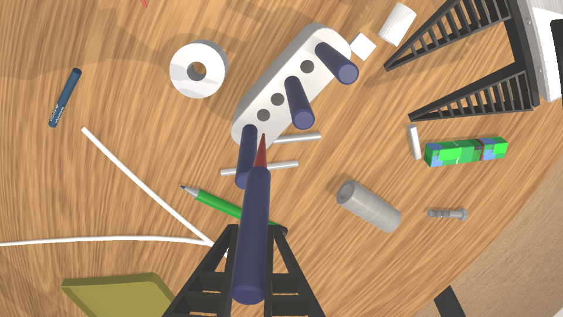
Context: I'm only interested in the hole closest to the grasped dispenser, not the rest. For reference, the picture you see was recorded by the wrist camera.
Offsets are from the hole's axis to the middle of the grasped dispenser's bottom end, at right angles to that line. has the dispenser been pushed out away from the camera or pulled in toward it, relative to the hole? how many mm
pulled in toward the camera, 2.9 mm

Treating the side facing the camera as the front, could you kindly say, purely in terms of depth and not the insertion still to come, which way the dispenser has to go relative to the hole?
Toward the back

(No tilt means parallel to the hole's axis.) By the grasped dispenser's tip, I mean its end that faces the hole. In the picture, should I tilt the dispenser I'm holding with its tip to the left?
Yes

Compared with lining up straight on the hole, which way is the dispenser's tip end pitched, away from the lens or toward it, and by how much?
Toward the lens, 3°

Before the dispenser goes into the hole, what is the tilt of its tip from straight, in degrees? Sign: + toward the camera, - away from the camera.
+3°
